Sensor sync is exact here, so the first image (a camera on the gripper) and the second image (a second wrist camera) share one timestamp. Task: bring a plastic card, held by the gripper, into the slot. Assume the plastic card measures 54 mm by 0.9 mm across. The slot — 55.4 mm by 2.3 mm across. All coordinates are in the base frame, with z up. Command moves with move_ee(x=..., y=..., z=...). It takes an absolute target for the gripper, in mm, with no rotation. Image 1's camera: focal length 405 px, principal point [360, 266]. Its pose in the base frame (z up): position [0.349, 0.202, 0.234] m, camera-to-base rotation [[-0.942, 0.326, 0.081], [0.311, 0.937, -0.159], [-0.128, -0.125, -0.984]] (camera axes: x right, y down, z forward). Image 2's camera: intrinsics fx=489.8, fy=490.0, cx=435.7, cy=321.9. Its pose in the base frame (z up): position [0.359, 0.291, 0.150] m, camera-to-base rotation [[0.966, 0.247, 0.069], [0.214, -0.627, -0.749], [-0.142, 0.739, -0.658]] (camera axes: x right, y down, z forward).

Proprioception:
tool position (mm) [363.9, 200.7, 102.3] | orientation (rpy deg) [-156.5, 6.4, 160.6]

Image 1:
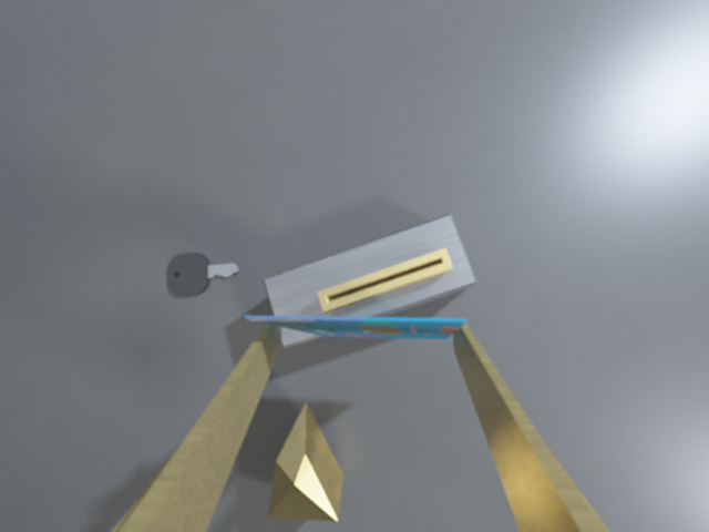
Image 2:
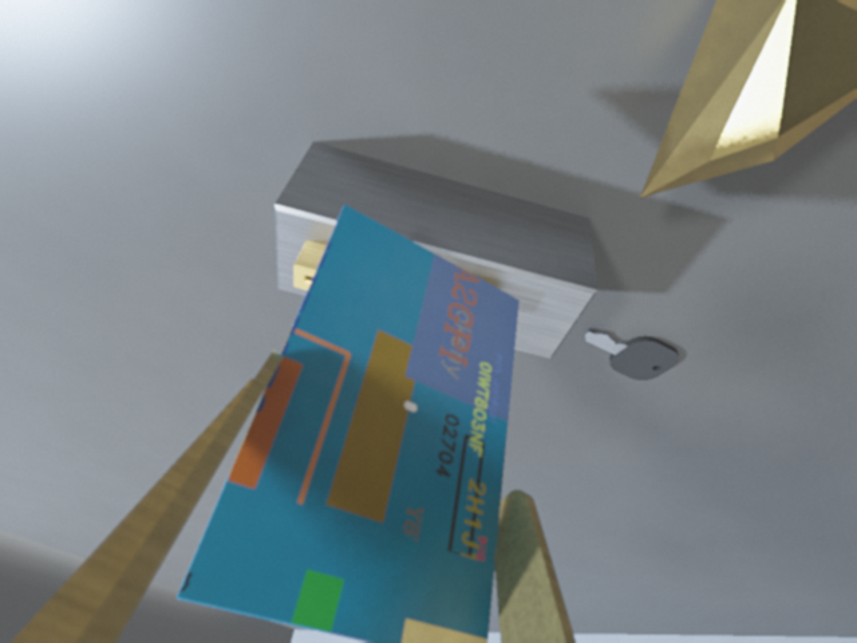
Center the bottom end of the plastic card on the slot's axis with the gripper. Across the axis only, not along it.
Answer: move_ee(x=356.0, y=176.3, z=102.3)
